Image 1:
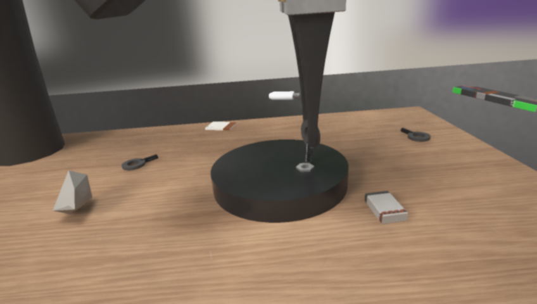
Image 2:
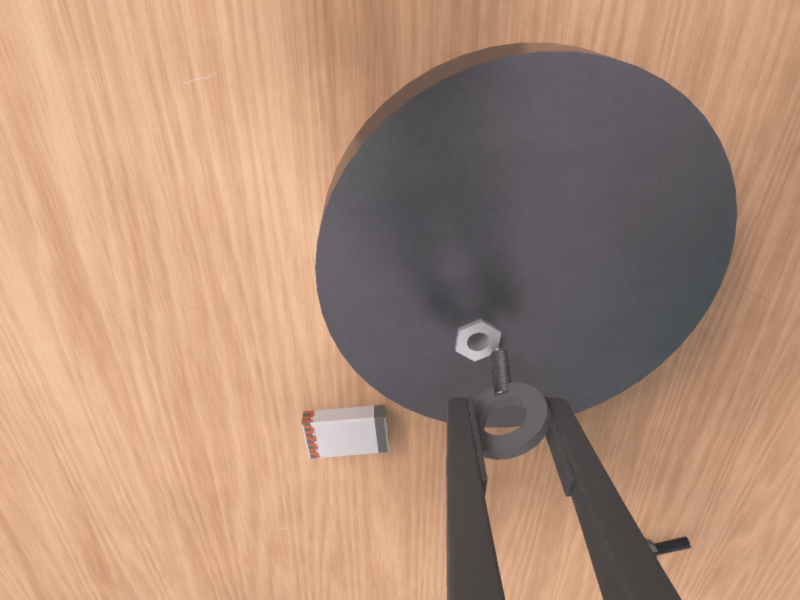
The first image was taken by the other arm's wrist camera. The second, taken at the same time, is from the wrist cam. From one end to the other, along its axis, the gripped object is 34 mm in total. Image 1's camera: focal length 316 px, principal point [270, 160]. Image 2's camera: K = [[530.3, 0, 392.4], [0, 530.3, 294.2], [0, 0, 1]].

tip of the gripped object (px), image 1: [308, 161]
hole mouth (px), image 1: [305, 166]
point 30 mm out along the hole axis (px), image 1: [304, 128]
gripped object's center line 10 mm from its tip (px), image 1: [309, 150]
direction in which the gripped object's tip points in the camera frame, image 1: [0.00, 0.83, 0.55]
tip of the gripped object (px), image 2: [499, 354]
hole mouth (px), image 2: [478, 342]
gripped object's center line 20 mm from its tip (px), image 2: [504, 408]
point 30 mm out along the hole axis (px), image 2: [502, 422]
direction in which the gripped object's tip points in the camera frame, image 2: [0.11, -0.56, 0.82]
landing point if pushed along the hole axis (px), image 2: [498, 351]
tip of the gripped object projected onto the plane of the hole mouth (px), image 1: [308, 162]
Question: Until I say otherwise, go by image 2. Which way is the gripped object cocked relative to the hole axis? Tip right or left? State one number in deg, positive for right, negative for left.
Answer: +9
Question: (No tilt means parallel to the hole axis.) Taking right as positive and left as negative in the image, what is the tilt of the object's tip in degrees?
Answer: 9°
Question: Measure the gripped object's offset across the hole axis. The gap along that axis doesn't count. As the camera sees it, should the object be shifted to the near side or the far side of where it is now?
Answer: the near side
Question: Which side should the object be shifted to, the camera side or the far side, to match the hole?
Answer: The camera side, 5.2 mm.
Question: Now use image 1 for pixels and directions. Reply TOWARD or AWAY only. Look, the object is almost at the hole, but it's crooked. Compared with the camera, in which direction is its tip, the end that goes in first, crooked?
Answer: AWAY
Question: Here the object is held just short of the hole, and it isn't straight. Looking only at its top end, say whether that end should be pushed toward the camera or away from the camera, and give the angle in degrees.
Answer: Away from the camera, 8°
